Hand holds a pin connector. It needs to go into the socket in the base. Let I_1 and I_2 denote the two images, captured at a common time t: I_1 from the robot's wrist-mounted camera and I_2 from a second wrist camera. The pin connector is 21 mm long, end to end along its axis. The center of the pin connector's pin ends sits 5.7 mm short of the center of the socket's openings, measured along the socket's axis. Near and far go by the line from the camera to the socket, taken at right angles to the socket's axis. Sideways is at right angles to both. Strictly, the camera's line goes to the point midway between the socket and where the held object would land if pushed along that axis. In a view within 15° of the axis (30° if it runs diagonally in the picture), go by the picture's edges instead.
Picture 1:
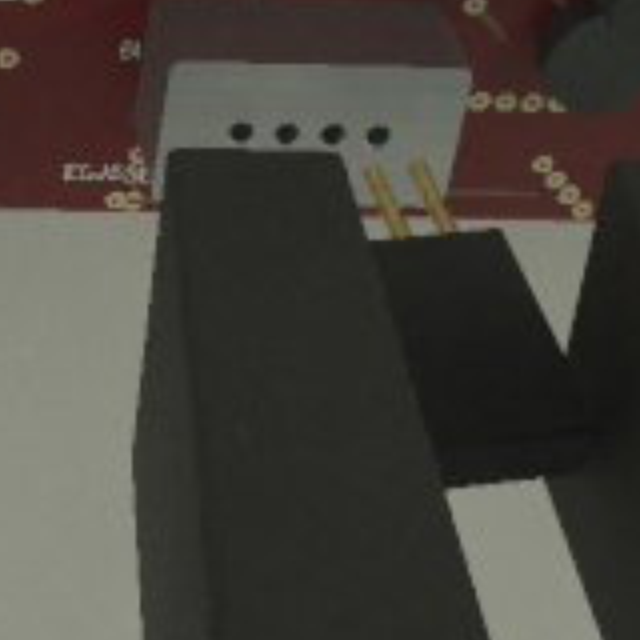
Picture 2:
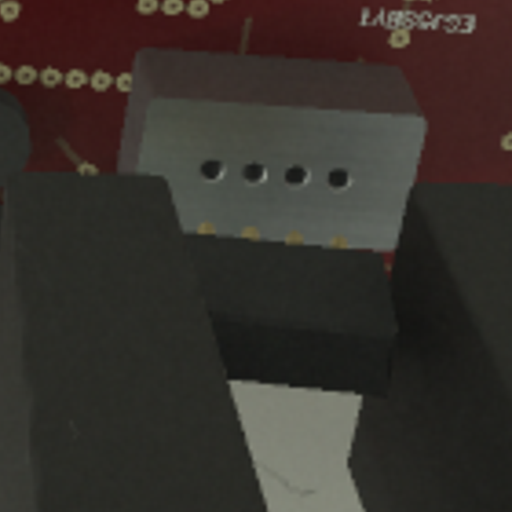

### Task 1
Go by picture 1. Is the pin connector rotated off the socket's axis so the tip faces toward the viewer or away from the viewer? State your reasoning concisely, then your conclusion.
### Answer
If it were straight, the pin connector would be seen about 35° from end-on
It's seen about 48° from end-on
Its tail end leans 48 - 35 = 13° away from the viewer, so its tip points toward the viewer
Answer: toward

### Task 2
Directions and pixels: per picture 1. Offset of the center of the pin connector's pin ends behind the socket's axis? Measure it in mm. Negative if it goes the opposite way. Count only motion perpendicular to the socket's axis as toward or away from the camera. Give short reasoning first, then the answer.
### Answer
Picture 1: tip at (348, 173), socket at (310, 136)
Picture 2: tip at (272, 236), socket at (275, 175)
Let g be the gap along the axis, d the offset away from picture 1's camera, and s the offset to the right in picture 1
s ≈ 1.3 mm
In picture 1 it looks 2.5 mm out along the axis: 0.56 g + 0.83 d - 0.01 s = 2.5
In picture 2 it looks 3.3 mm out along the axis: 0.46 g - 0.89 d - 0.01 s = 3.3
Solving: g = 5.7 mm, d = -0.8 mm
Answer: -0.8

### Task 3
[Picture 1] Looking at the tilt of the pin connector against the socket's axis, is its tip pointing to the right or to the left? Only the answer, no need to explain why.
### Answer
left

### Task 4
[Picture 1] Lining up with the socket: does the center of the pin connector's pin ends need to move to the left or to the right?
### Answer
left
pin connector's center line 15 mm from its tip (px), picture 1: (443, 379)
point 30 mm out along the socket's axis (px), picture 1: (429, 484)
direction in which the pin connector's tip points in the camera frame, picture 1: [-0.19, -0.75, 0.63]
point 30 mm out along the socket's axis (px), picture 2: (363, 438)
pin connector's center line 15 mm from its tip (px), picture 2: (278, 318)
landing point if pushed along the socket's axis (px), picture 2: (258, 193)
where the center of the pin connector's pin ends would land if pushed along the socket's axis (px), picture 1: (328, 116)

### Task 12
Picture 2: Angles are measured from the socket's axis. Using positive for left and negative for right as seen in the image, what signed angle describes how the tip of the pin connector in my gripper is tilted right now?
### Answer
-4°
